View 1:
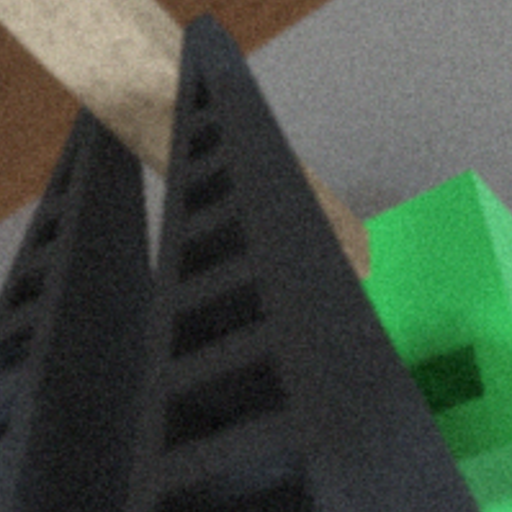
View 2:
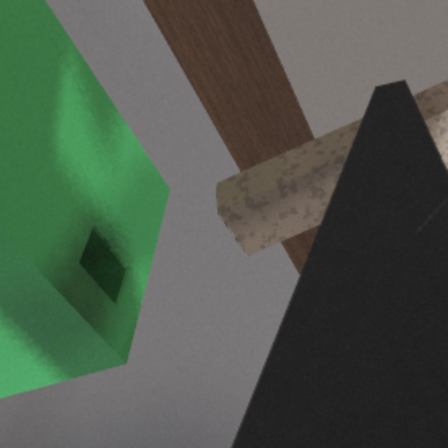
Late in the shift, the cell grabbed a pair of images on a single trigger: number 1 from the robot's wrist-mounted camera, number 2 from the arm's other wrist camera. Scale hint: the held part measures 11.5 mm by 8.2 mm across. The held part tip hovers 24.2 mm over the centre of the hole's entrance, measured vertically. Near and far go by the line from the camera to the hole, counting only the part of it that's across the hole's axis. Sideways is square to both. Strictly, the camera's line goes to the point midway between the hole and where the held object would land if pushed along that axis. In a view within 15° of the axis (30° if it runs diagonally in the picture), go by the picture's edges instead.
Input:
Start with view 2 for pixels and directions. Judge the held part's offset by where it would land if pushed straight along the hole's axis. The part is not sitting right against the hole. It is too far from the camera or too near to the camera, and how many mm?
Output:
Too far from the camera, by 2 mm.

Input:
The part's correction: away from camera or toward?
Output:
Toward the camera.

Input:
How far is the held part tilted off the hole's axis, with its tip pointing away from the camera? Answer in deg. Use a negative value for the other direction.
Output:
-5

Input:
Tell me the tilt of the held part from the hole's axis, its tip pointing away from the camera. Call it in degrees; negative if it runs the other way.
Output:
-5

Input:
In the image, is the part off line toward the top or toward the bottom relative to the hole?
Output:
Toward the top

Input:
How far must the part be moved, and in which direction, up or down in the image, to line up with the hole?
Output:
1 mm down

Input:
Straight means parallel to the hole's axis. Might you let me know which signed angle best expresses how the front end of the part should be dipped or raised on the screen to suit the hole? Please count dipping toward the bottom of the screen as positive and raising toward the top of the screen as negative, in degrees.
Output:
-7°
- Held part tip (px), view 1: (335, 275)
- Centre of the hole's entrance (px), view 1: (438, 381)
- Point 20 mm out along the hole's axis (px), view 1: (356, 305)
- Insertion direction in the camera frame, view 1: [0.66, 0.62, 0.42]
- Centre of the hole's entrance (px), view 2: (105, 265)
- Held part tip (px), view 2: (229, 220)
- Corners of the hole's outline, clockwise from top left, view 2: (94, 227), (127, 268), (117, 304), (81, 262)
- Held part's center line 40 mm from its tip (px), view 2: (435, 129)
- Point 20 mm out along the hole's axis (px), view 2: (207, 235)
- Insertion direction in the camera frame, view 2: [-0.94, 0.30, 0.14]
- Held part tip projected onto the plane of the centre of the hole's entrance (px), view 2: (108, 257)
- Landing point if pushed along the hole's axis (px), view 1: (435, 368)

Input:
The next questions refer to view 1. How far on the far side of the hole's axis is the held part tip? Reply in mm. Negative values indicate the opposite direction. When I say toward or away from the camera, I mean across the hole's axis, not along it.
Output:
2

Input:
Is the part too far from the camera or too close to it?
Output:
Too far from the camera, by 2 mm.

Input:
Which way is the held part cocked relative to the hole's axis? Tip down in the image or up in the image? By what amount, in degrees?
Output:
Down, 2°

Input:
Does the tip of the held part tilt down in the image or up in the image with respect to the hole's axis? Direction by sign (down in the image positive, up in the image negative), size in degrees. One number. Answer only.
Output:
2
